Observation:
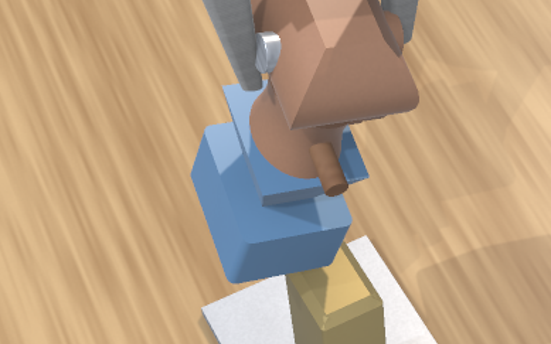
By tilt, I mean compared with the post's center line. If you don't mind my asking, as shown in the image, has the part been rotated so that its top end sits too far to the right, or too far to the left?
Its top end sits 17° too far to the right.

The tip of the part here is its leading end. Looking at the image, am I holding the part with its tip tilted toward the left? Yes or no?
Yes

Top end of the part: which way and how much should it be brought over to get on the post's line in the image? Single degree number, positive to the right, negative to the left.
-17°

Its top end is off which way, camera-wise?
Toward the camera.

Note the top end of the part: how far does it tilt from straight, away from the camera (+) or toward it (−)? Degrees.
-8°

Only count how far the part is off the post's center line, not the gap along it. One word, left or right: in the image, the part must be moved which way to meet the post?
right

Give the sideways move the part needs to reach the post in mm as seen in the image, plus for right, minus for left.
+12.3 mm

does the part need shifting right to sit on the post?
yes

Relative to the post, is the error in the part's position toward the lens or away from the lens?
Away from the lens

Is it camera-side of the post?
No.

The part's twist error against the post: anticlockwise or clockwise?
The twist error is clockwise.

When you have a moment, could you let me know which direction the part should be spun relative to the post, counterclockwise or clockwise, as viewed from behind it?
Counterclockwise

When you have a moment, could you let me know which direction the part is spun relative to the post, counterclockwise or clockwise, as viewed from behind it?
Clockwise
